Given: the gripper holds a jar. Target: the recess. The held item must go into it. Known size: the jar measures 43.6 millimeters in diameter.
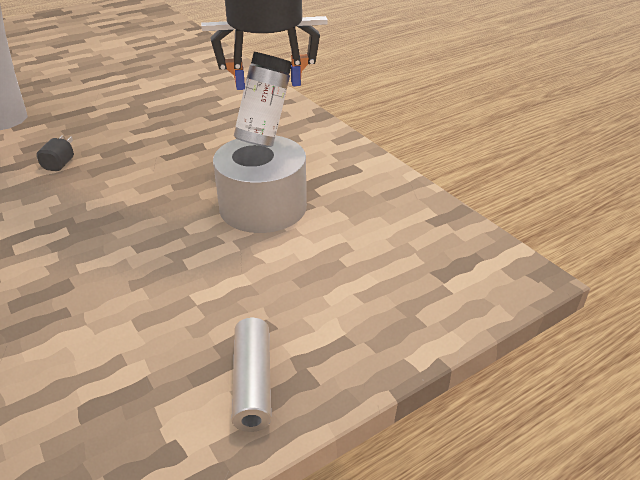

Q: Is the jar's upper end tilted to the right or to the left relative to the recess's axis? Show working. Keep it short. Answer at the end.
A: Lower end at (253, 142)
50 mm back along its center line: (263, 96)
If it were straight, that would be at (249, 99)
The difference has a component of 14.6 px to the right
At about 0.96 px/mm, that's 14.6 / 0.96 = 15.2 mm
Its upper end leans asin(15.2 / 50) = 18° that way, so its lower end points to the left
Final answer: right
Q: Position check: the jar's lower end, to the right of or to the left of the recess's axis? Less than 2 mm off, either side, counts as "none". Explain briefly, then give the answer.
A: Lower end at (253, 142), recess at (253, 155)
Gap along the axis ≈ 16.0 mm
Pushed straight in, it lands at (254, 155)
Its miss has a component of 1.1 px to the right
Scale that way ≈ 0.92 px/mm
Offset = 1.1 / 0.92 = 1.2 mm
Final answer: none
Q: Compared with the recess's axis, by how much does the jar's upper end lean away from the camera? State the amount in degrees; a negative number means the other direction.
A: 23
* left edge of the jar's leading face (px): (235, 137)
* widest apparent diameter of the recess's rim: 42 px
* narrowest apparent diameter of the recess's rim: 21 px
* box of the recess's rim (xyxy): [232, 145, 274, 166]
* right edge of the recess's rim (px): (273, 154)
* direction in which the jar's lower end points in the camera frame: [-0.25, 0.94, 0.22]
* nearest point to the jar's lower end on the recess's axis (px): (252, 142)
